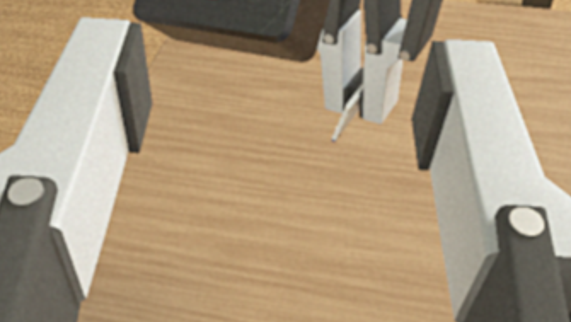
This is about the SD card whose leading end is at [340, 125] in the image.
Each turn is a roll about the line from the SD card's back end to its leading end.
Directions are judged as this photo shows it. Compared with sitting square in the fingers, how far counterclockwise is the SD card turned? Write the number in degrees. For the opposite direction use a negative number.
-19
